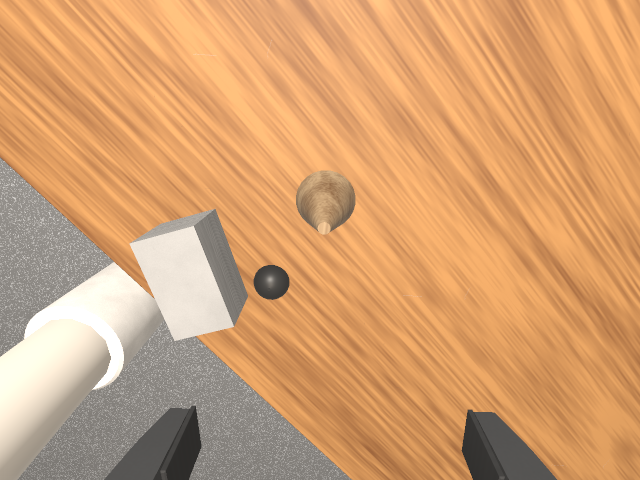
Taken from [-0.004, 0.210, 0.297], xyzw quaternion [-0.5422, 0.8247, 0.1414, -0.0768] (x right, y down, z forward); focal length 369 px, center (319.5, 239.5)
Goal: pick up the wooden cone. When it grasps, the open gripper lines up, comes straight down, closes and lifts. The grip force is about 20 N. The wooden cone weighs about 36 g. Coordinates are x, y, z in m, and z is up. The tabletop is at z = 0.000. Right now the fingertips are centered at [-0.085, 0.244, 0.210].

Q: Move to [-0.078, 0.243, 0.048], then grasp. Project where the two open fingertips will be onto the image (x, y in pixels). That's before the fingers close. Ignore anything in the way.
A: [272, 237] and [384, 237]

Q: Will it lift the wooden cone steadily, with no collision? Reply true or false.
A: false

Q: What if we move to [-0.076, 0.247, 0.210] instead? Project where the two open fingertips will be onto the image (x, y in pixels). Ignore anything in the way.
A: [175, 405] and [445, 409]

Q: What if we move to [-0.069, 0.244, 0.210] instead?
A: [172, 385] and [448, 388]

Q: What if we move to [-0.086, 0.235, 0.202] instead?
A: [232, 398] and [484, 401]

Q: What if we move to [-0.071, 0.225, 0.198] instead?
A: [244, 342] and [499, 344]

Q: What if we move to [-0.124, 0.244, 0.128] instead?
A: [285, 357] and [432, 359]

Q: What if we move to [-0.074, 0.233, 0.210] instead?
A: [212, 384] and [490, 387]

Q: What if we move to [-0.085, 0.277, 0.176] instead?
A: [156, 383] and [354, 385]

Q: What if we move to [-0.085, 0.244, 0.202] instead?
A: [207, 406] and [455, 409]
